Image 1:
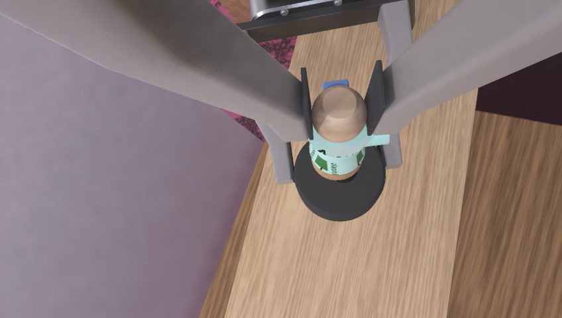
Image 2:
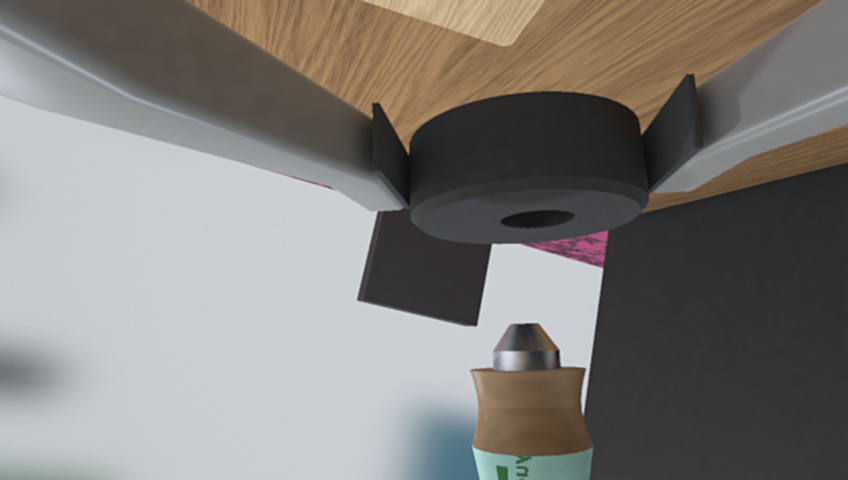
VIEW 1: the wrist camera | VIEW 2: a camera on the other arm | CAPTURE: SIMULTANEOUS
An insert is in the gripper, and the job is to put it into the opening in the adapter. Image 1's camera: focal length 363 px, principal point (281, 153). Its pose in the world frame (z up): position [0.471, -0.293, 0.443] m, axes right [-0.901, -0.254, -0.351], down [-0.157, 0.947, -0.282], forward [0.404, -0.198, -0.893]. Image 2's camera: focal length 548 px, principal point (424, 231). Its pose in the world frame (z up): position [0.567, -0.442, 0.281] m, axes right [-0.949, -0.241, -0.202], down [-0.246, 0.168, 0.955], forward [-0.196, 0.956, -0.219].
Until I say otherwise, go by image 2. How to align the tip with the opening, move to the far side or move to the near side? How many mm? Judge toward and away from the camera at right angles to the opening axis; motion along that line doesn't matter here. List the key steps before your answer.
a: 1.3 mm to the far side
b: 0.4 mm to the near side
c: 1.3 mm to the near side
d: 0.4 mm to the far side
Image 2: tip at (524, 323), opening at (537, 219)
Image 1: tip at (336, 161), opening at (343, 168)
Let g be the gap along the axis, d the offset away from image 2's camera, and s the offset to the right in image 2
s ≈ -4.4 mm
In image 2 it looks 21.8 mm out along the axis: 0.97 g + 0.24 d = 21.8
In image 1 it looks 3.2 mm out along the axis: 0.26 g - 0.91 d + 0.32 s = 3.2
Solving: g = 22.2 mm, d = 1.3 mm
Answer: c

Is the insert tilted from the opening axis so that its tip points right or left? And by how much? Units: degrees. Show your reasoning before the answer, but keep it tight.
Tip at (524, 323)
30 mm back along its center line: (533, 473)
If it were straight, that would be at (534, 475)
The difference has a component of 1.3 px left
At about 5.05 px/mm, that's 1.3 / 5.05 = 0.3 mm
Its back end leans asin(0.3 / 30) = 1° that way, so its tip points right
Answer: 1° right

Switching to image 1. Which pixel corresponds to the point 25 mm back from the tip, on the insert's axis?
(337, 147)

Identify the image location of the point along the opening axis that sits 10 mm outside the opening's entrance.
(343, 163)

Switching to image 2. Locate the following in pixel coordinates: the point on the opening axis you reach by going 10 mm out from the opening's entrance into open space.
(541, 265)

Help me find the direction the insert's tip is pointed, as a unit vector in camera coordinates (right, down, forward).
[-0.02, -0.98, 0.19]

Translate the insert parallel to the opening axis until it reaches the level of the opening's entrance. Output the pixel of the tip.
(517, 222)

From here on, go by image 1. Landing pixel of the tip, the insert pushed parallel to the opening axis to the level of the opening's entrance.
(335, 172)

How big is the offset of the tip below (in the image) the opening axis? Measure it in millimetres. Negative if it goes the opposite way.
2.0
